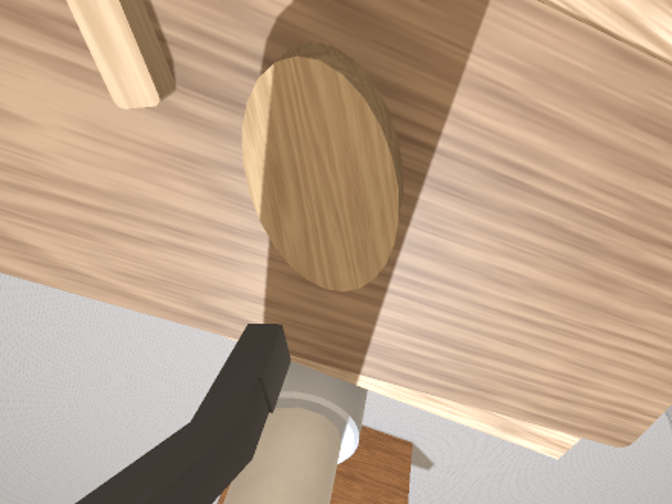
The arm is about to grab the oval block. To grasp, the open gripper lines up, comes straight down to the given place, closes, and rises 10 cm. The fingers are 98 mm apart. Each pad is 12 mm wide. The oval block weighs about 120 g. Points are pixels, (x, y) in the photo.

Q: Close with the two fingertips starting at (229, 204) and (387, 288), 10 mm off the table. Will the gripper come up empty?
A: Yes
